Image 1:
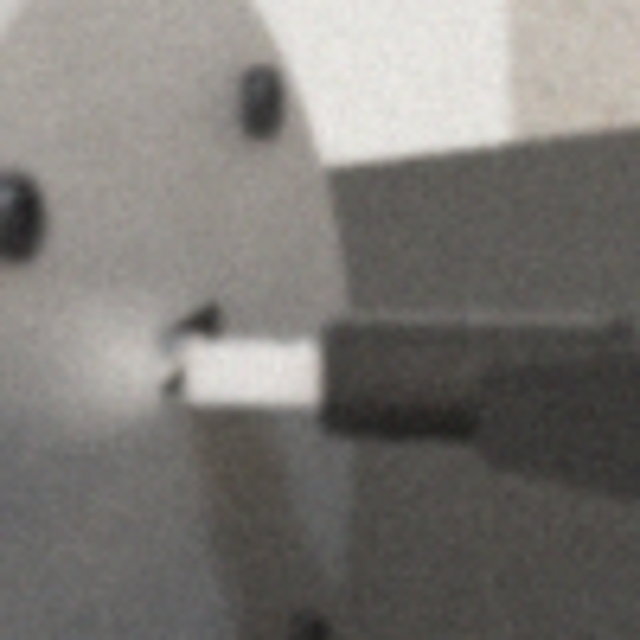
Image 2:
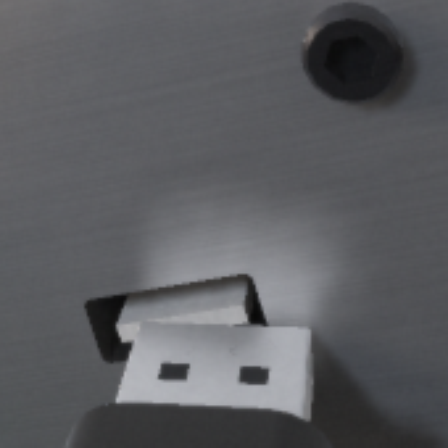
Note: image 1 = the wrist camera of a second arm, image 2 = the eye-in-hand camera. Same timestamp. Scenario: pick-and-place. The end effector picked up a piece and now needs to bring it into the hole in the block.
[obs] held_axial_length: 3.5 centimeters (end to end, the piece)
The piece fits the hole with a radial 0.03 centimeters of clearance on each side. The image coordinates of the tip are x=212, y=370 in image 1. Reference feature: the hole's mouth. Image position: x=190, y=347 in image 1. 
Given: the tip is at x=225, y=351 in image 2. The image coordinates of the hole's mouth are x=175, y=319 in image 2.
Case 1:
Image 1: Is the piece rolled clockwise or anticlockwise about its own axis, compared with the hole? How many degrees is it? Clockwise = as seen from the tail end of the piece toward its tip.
13° clockwise

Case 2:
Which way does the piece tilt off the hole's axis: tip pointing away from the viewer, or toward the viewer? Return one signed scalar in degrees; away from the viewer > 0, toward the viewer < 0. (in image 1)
-2
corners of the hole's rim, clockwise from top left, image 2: x=82, y=300, x=250, y=272, x=272, y=338, x=104, y=364
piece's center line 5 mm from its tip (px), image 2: x=217, y=397
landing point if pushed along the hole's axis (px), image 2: x=226, y=348
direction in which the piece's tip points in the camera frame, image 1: [-0.95, -0.08, 0.32]

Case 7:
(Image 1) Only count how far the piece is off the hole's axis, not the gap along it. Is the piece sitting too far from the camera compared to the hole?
Yes

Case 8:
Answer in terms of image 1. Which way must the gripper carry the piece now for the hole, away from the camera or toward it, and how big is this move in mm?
Toward the camera, 3.6 mm.
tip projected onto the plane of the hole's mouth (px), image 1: x=208, y=370
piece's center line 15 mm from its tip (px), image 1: x=380, y=375
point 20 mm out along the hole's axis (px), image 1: x=418, y=354
